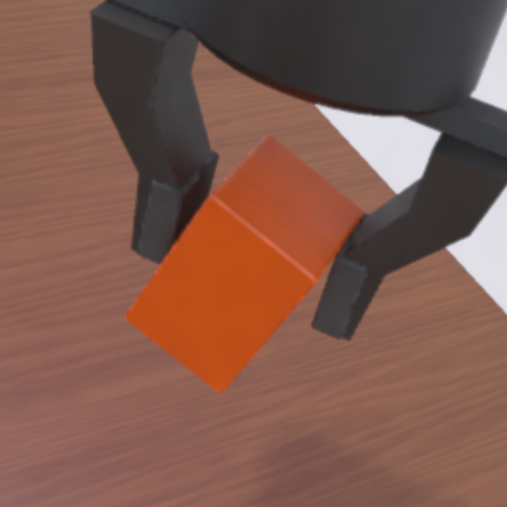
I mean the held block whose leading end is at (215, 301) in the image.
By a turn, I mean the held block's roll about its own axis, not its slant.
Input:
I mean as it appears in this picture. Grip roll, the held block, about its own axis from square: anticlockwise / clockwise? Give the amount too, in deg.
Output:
Clockwise, 18°
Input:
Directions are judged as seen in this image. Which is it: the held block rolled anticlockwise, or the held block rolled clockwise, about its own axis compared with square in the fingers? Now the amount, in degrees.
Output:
Clockwise, 18°
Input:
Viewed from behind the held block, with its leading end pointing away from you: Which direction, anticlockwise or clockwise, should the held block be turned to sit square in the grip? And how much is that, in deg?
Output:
Clockwise, 18°
